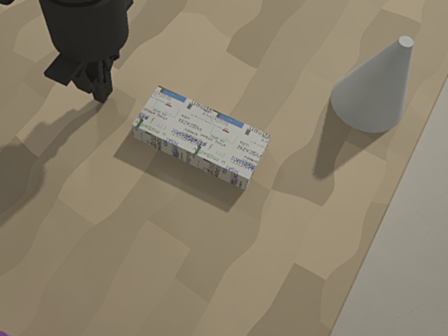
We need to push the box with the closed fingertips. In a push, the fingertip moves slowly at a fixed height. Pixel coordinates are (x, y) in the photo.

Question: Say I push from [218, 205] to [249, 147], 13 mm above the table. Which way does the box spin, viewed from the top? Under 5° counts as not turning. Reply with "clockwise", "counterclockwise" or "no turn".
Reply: counterclockwise
